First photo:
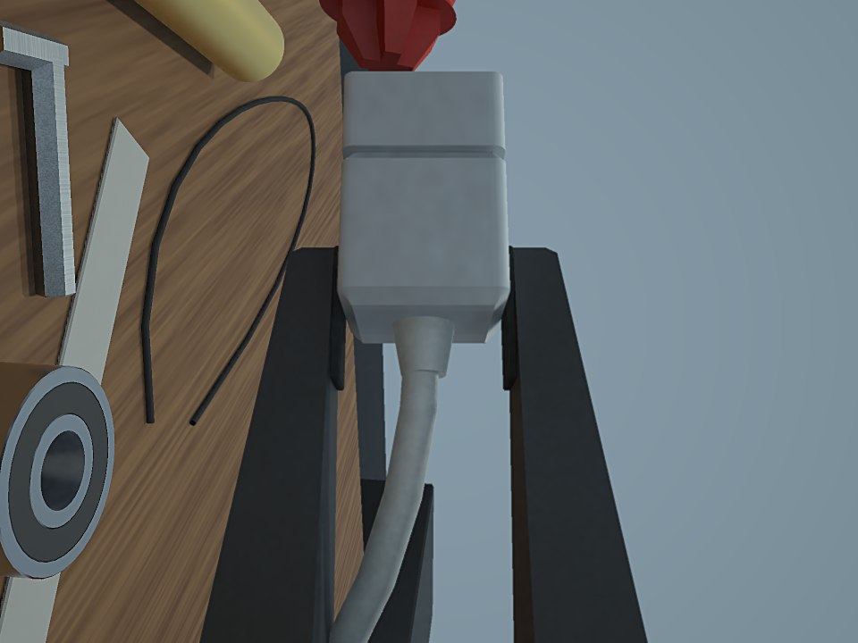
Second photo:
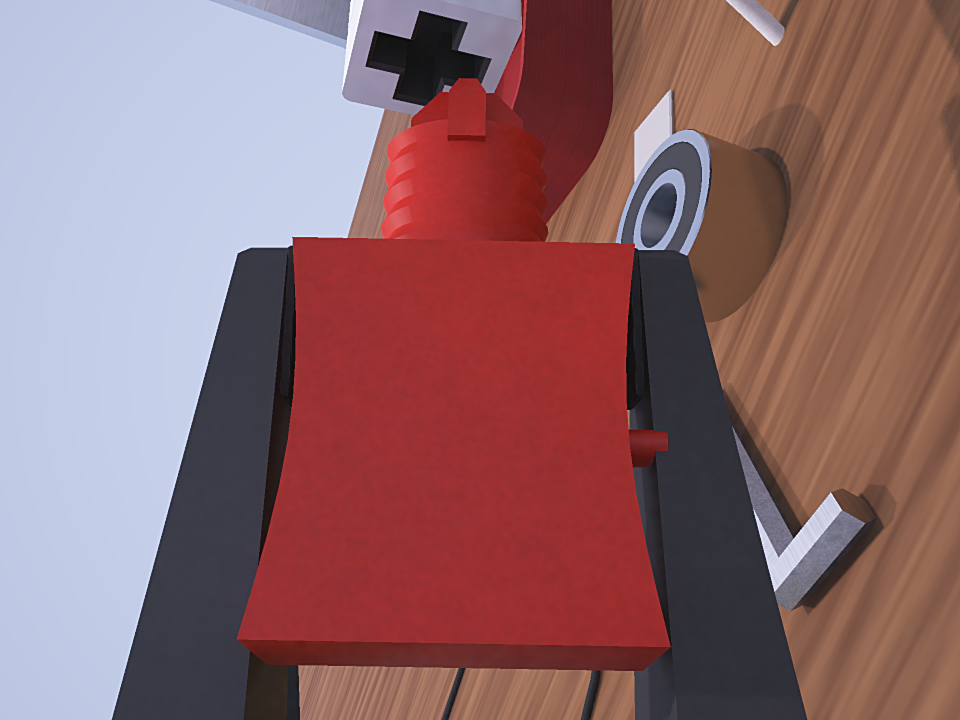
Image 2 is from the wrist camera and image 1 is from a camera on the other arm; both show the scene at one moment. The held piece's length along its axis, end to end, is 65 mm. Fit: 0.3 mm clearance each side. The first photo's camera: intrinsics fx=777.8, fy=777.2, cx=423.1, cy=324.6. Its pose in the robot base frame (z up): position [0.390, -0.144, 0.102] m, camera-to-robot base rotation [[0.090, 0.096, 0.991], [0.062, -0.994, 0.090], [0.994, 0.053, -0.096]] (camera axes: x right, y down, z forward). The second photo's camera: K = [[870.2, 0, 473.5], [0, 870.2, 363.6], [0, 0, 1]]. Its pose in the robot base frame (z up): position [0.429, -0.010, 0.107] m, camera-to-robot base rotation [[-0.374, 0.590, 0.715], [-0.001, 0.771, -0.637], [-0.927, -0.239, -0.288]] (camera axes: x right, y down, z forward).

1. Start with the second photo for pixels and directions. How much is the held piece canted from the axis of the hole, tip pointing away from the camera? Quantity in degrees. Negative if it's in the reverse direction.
0

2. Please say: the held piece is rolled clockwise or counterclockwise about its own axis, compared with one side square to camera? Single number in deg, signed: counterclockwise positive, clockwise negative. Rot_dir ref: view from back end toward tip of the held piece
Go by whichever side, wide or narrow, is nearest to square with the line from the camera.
1

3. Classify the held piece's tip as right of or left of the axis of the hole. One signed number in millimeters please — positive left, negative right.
-5

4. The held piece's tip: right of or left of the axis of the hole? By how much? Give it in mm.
5 mm right

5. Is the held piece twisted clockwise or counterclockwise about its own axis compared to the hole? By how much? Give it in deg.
16° counterclockwise

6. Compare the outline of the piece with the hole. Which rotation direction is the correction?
Clockwise
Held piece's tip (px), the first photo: [386, 67]
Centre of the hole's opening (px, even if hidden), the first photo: [423, 115]
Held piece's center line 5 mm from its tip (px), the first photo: [388, 34]
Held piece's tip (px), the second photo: [467, 99]
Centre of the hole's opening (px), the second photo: [428, 62]
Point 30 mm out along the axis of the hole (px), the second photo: [421, 263]
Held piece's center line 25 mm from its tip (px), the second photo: [463, 270]
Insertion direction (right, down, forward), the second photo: [0.00, -0.89, 0.46]
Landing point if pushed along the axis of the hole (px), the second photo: [468, 62]
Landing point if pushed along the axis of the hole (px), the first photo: [386, 108]
